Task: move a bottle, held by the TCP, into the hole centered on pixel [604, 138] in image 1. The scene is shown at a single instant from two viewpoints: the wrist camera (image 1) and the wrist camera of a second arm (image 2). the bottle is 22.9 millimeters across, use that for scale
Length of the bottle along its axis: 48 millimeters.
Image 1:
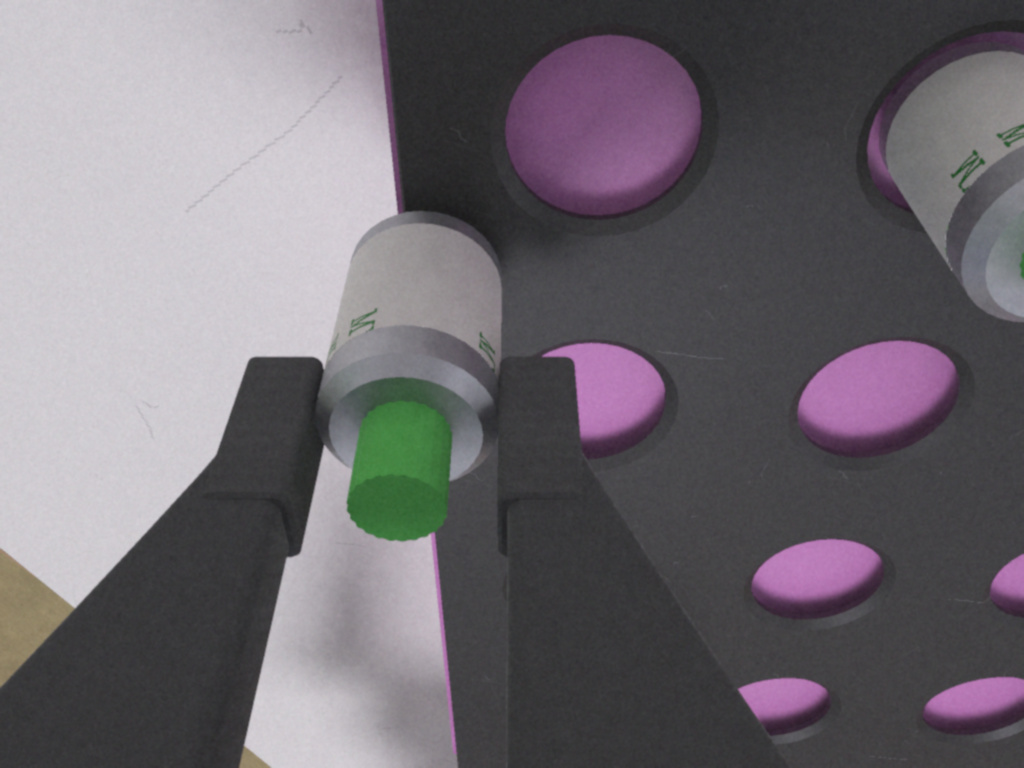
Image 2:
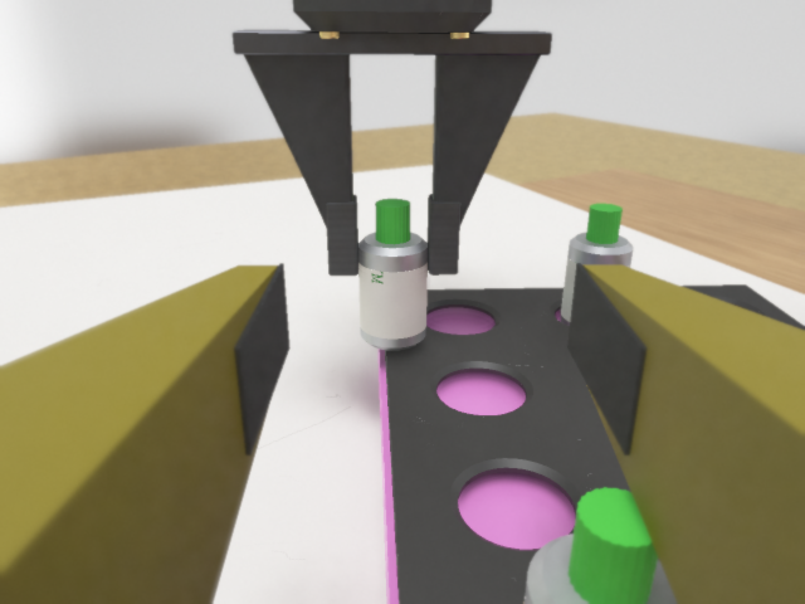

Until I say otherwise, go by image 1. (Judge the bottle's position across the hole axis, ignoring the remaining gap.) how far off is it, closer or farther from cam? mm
farther, 20.8 mm

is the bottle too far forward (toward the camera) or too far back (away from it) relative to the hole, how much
too far back, 20.8 mm

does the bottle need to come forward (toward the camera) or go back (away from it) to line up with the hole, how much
forward, 20.8 mm

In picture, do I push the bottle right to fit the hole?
Yes

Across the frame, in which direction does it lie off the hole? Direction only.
left

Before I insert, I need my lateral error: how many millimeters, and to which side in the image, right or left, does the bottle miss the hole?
25.9 mm, left
